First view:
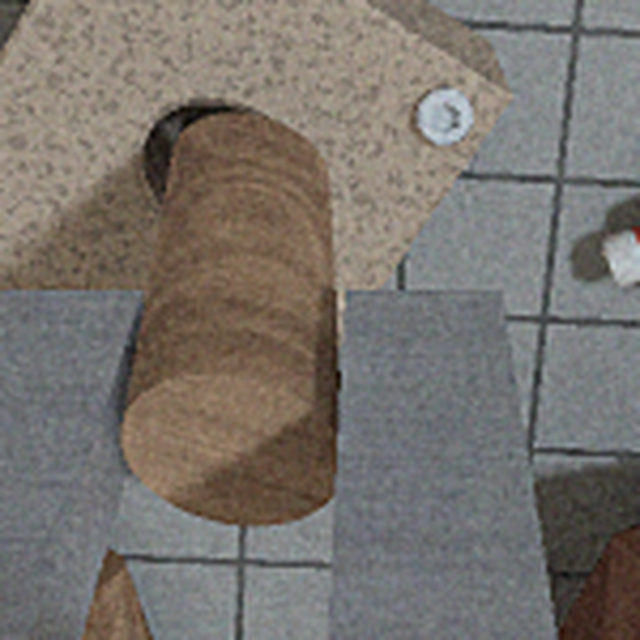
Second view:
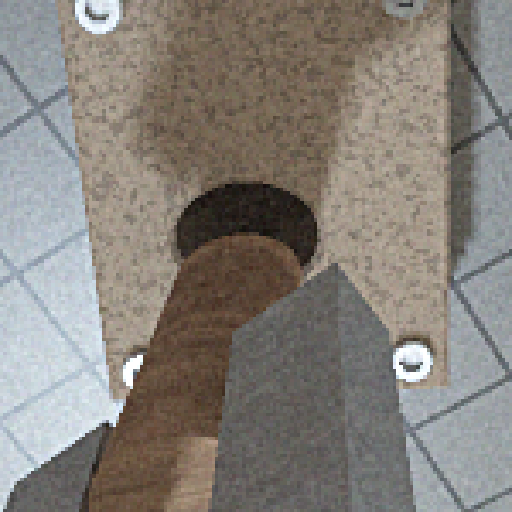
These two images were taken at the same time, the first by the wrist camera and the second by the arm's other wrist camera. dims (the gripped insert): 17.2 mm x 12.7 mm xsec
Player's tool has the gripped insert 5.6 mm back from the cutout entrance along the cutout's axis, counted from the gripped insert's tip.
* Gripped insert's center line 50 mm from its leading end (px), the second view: [188, 455]
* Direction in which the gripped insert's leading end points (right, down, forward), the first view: [-0.05, -0.45, 0.89]

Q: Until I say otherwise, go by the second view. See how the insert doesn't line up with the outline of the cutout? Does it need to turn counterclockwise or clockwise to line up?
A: clockwise

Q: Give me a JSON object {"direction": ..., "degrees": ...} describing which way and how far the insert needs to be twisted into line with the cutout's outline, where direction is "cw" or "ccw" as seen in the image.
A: {"direction": "cw", "degrees": 12}
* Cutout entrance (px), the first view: [226, 179]
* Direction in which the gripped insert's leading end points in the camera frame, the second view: [0.05, -0.43, 0.90]
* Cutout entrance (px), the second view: [246, 238]
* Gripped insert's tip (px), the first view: [251, 172]

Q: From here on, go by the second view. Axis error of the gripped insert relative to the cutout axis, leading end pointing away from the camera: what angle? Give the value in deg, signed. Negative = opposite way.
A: +2

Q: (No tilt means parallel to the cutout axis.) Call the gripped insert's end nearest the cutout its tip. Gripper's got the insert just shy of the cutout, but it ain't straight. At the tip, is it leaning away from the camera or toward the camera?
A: Away
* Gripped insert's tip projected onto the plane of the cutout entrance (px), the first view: [253, 156]
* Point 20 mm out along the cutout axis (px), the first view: [217, 241]
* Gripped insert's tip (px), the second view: [238, 280]
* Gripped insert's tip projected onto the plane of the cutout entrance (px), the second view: [240, 264]
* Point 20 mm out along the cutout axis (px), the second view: [238, 297]

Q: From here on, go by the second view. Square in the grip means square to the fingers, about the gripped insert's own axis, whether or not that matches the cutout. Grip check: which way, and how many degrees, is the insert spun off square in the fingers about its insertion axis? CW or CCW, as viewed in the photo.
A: CW 21°

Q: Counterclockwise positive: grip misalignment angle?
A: -21°
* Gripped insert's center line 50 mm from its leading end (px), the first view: [237, 398]

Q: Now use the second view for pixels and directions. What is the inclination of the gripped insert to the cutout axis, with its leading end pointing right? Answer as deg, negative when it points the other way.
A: +3

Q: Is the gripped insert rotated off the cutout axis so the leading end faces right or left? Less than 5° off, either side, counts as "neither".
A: neither

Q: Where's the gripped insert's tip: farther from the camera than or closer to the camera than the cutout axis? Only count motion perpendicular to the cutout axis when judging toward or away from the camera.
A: Farther

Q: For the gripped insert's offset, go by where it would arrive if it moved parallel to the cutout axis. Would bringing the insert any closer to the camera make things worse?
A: No
